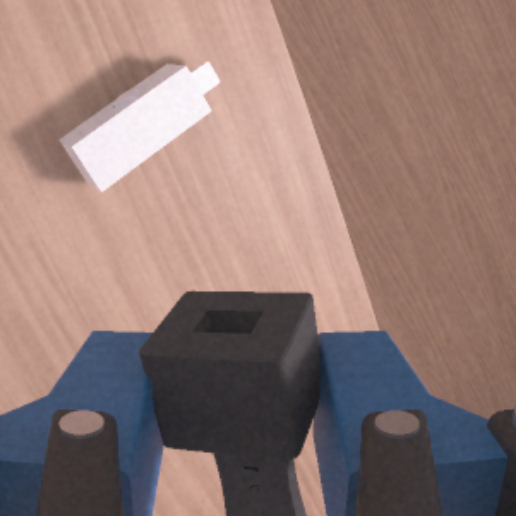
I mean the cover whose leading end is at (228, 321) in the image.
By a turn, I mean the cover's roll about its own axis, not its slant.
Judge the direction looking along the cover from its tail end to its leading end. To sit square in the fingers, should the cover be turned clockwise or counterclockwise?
Clockwise
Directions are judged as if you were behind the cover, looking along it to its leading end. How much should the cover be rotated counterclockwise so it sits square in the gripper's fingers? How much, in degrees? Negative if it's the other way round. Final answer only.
-18
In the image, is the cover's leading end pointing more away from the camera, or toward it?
Toward
